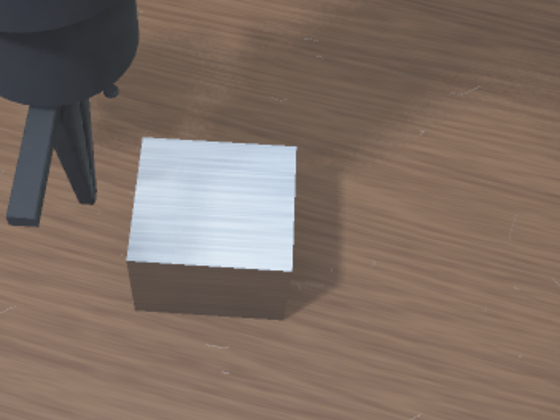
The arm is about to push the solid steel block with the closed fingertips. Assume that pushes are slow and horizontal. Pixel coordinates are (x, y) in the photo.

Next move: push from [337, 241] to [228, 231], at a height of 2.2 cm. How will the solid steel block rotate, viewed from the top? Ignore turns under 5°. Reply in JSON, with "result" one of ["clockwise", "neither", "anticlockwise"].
{"result": "neither"}
